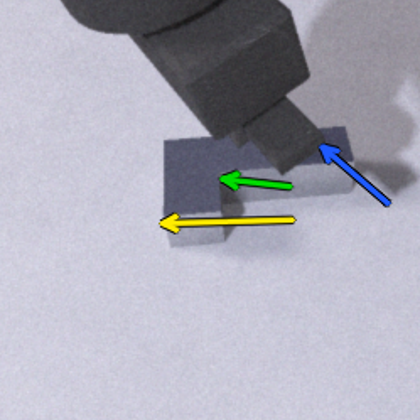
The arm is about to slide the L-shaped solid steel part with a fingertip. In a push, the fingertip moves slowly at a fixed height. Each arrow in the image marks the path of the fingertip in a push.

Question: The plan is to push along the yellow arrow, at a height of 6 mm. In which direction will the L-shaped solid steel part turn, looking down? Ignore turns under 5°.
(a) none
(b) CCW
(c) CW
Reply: c
